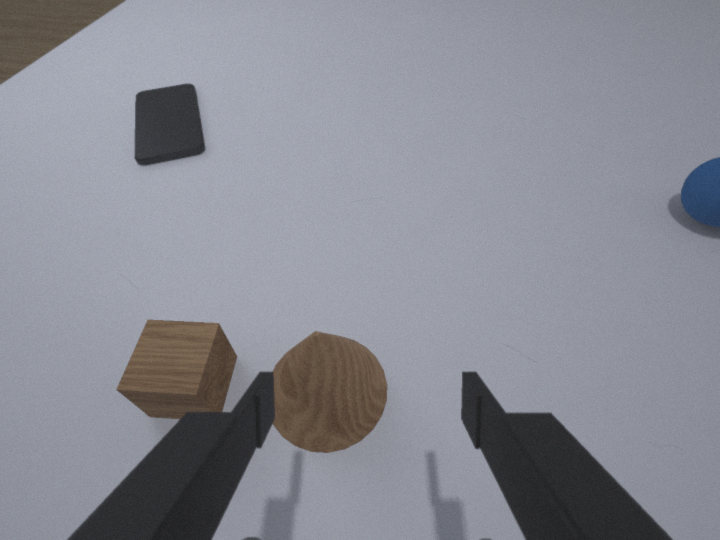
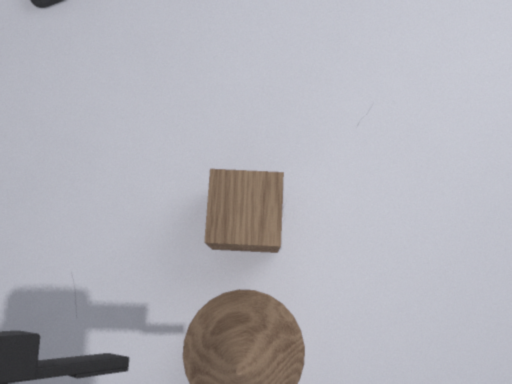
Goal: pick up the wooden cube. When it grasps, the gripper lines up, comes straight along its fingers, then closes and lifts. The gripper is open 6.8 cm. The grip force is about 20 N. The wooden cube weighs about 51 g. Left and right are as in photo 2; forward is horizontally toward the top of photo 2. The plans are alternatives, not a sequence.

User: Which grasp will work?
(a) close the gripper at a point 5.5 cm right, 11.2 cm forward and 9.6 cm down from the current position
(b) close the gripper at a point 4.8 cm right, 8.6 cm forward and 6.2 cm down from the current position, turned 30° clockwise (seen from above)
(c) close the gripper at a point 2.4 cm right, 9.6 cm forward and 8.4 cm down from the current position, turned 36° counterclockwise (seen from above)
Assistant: (a)

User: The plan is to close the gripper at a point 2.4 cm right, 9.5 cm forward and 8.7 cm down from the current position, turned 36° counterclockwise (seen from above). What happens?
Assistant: It slips out as the fingers close.

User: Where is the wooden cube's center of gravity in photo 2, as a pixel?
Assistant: (245, 213)
